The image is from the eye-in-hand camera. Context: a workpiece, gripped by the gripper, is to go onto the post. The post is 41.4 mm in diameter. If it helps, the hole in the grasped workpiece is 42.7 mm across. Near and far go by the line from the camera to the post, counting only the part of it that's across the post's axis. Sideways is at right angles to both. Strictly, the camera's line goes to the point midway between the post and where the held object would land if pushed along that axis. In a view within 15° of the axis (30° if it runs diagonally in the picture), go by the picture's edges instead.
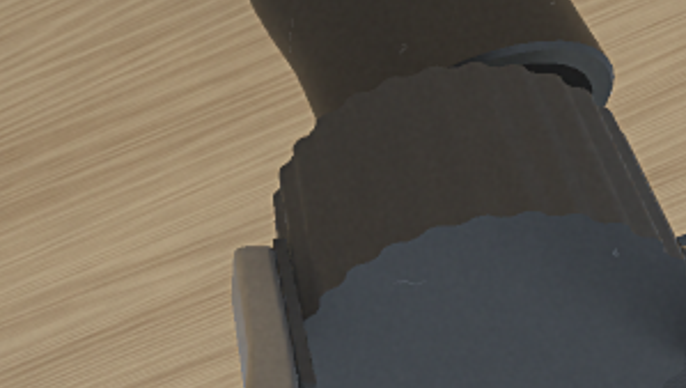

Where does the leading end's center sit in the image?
(449, 194)

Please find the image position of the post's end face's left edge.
(353, 191)

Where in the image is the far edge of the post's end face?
(503, 185)

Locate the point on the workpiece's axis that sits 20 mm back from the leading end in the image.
(487, 316)

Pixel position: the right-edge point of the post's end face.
(610, 76)

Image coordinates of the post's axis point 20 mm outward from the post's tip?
(546, 261)

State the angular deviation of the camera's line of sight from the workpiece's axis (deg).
50°

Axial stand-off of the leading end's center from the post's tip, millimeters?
7.9 mm

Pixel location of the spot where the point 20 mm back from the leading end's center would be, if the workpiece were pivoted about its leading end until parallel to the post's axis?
(516, 331)

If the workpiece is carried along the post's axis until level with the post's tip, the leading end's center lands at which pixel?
(425, 145)

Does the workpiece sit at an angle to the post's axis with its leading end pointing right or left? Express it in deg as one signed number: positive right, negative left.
6

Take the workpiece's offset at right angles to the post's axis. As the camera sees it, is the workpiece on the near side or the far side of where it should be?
the near side

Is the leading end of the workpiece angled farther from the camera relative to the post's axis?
yes

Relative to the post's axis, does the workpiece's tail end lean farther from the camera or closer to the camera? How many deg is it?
closer, 18°
